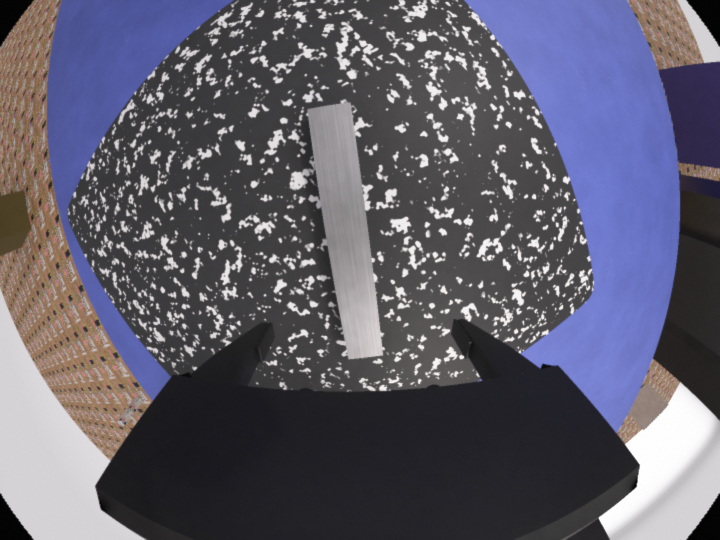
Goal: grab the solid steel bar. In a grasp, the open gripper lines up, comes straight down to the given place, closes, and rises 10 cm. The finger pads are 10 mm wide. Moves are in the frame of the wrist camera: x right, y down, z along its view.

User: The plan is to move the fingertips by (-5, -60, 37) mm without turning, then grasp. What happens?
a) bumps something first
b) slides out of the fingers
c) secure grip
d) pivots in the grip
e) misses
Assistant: c

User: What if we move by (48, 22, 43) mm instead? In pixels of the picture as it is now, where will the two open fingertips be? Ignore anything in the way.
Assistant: (363, 348) and (489, 340)

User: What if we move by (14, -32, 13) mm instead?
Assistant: (303, 269) and (467, 266)

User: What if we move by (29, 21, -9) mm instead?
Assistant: (326, 376) and (502, 364)

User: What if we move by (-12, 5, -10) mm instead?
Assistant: (246, 341) and (436, 341)

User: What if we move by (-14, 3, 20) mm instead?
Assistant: (263, 326) and (419, 325)

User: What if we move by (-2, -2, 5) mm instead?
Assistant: (273, 324) and (445, 321)
